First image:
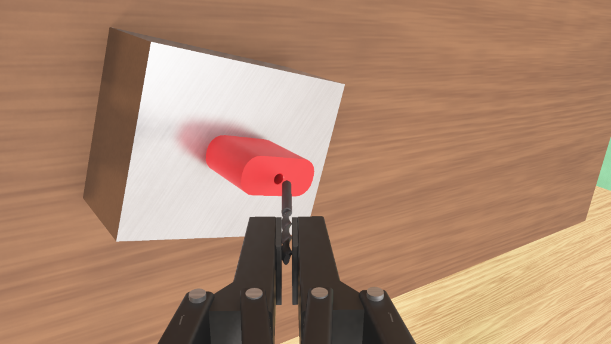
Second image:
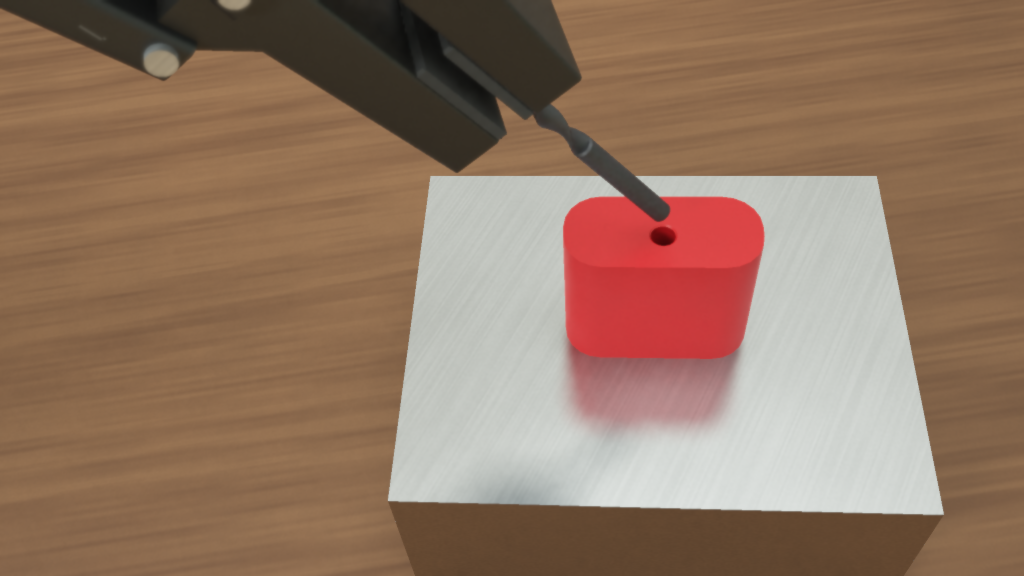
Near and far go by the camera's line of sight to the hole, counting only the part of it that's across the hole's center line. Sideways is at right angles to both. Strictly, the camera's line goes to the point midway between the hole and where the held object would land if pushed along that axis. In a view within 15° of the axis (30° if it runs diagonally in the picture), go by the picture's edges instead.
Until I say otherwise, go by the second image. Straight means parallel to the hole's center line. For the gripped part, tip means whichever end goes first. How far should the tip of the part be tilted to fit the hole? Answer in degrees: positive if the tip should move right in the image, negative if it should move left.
-32°

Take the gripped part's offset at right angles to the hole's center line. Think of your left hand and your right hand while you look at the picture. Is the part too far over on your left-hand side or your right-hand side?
It's too far over on the left-hand side.

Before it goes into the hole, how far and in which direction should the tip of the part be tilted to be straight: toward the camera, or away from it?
13° toward the camera

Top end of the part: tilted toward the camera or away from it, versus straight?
Toward
